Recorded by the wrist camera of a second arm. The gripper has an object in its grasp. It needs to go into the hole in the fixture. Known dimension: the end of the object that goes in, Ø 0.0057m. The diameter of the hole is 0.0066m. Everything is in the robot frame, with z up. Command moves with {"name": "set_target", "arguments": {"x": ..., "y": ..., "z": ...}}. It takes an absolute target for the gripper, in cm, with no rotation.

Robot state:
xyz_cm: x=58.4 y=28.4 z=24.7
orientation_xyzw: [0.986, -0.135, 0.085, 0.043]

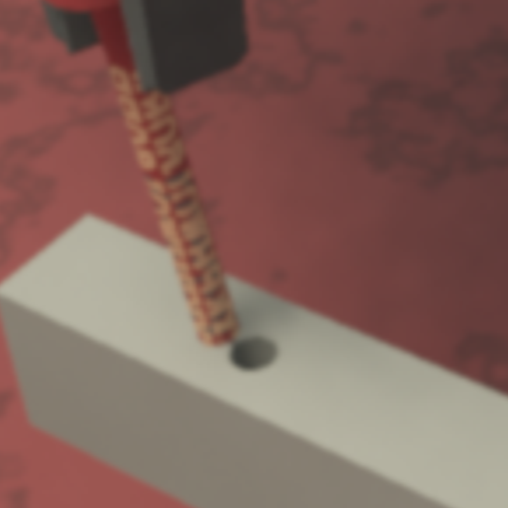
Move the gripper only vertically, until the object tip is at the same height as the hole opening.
{"name": "set_target", "arguments": {"x": 58.4, "y": 28.4, "z": 24.7}}
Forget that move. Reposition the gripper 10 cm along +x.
{"name": "set_target", "arguments": {"x": 68.4, "y": 28.4, "z": 24.7}}
